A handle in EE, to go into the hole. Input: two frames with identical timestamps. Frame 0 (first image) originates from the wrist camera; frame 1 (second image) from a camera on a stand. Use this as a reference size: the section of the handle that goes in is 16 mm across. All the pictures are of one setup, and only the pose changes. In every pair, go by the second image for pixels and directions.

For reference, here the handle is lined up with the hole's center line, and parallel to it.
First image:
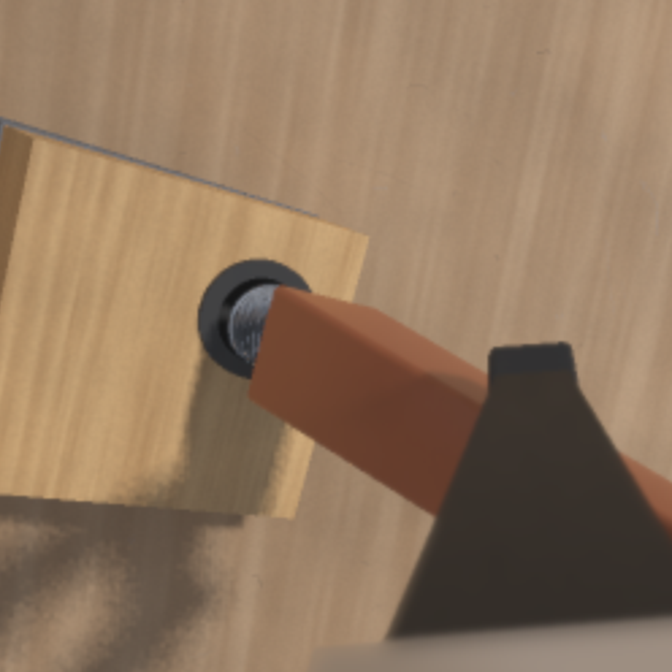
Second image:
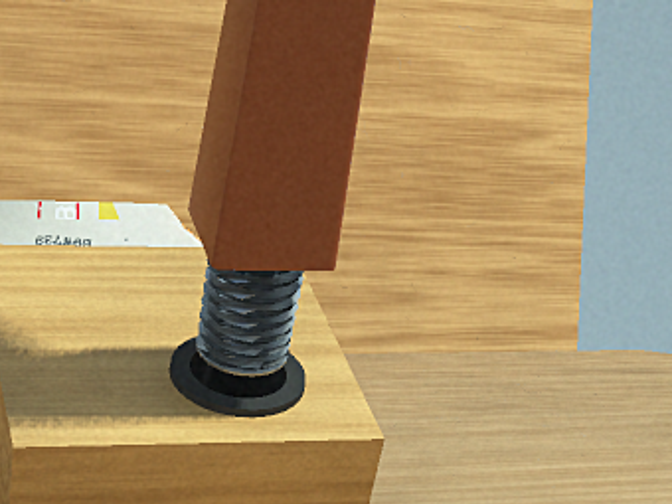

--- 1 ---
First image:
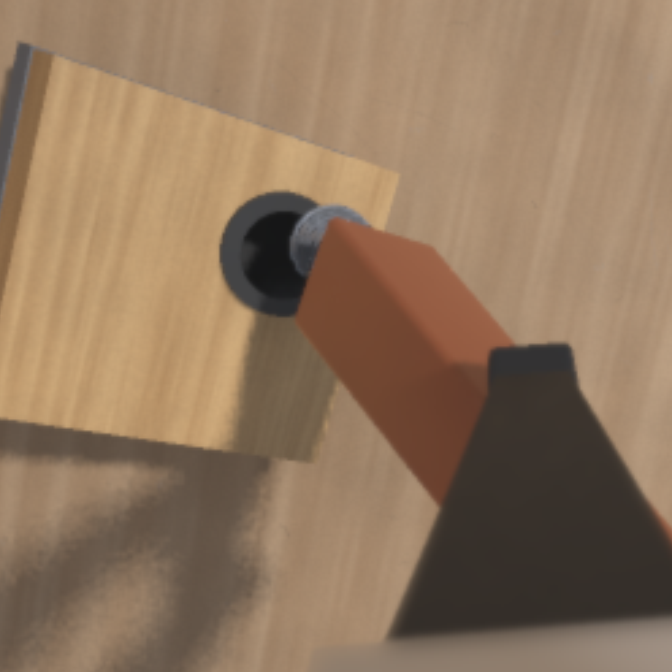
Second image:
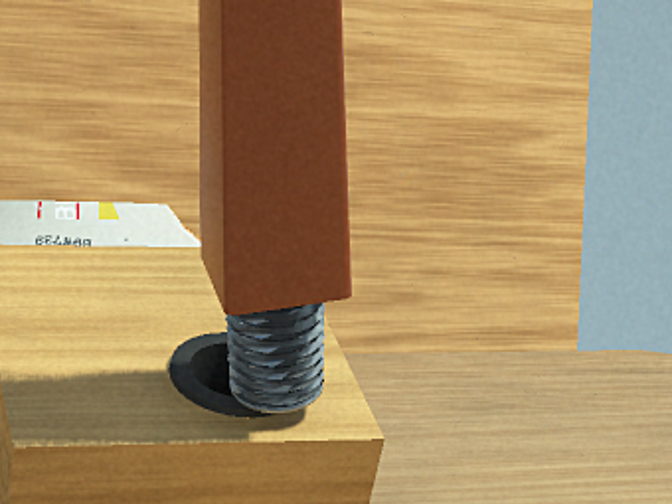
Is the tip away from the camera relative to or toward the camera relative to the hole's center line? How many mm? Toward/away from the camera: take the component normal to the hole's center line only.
Toward, 5 mm
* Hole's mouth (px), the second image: [238, 369]
